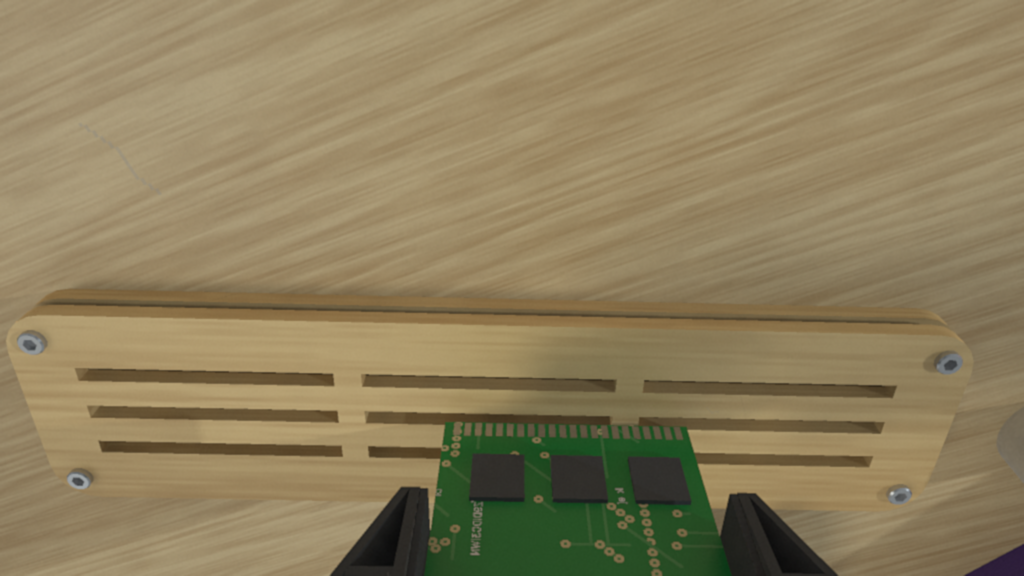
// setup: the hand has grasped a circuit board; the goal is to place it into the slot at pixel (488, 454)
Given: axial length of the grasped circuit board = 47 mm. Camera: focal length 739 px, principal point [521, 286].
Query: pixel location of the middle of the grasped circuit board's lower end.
[565, 426]
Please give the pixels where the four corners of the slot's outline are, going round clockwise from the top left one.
[367, 446], [608, 450], [607, 462], [368, 457]
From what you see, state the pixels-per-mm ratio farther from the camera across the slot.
3.8
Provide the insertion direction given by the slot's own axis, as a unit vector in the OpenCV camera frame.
[0.00, -0.49, 0.87]
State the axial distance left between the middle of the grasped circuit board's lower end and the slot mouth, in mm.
1.1 mm
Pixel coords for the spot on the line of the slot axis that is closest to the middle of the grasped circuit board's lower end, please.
[488, 458]
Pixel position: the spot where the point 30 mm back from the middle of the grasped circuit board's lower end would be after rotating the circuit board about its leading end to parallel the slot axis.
[576, 551]
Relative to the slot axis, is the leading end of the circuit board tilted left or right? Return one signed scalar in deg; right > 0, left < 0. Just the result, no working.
0
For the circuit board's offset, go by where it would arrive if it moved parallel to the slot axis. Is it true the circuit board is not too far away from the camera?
Yes
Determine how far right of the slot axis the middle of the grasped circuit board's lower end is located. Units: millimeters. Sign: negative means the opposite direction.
15.2
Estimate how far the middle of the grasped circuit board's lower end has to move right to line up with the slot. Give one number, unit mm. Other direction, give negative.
-15.2
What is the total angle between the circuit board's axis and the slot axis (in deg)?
0 degrees
